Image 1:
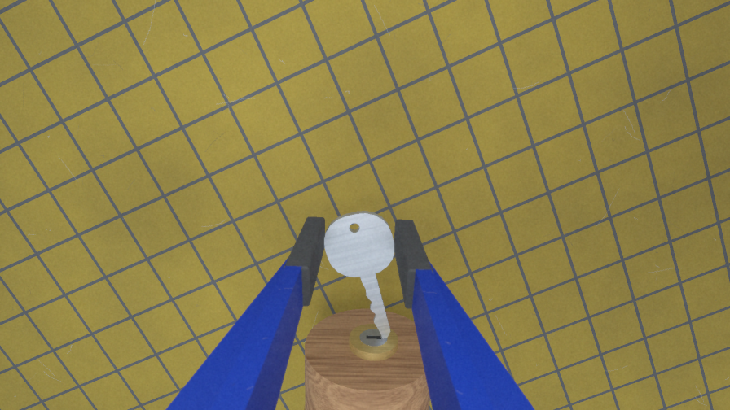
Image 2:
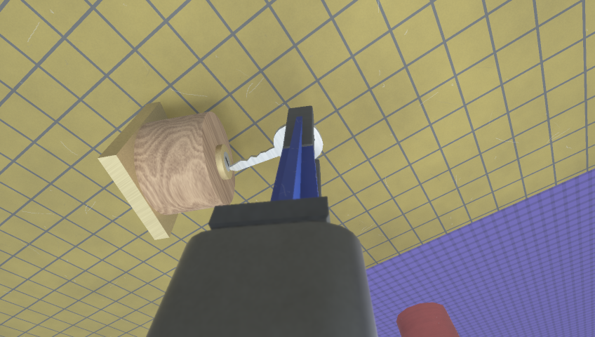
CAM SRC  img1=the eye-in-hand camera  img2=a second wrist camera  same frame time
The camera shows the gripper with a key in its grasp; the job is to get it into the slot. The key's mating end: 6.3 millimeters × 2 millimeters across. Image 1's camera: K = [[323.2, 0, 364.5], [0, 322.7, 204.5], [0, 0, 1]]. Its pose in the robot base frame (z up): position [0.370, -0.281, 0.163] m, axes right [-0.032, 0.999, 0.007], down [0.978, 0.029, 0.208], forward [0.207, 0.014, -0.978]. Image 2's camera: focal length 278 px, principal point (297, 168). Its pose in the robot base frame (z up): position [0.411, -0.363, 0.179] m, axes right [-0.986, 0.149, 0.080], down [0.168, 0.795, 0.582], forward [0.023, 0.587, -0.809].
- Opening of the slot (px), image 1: (373, 337)
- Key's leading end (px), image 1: (384, 336)
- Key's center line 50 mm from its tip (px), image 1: (357, 235)
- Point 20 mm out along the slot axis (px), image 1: (375, 295)
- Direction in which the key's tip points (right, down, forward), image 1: [0.24, 0.92, 0.31]
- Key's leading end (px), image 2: (230, 167)
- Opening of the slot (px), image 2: (227, 161)
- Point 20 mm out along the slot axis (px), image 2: (259, 155)
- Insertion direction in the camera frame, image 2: [-0.99, 0.17, 0.02]
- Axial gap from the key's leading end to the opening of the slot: 0.5 mm
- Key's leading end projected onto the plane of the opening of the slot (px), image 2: (229, 168)
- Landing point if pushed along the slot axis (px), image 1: (384, 337)
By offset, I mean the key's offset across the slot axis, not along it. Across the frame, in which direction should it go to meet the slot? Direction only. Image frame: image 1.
left
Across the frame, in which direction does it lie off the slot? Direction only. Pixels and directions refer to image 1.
right
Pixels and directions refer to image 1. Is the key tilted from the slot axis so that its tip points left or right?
Right
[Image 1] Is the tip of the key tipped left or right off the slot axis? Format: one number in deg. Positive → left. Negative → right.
-15
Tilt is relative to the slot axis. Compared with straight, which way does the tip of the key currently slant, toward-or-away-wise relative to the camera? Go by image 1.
Away from the camera
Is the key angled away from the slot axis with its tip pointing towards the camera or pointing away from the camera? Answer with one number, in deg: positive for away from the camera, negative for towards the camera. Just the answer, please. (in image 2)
14
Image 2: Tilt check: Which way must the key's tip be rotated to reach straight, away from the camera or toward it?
The tip must be rotated 14° toward the camera.
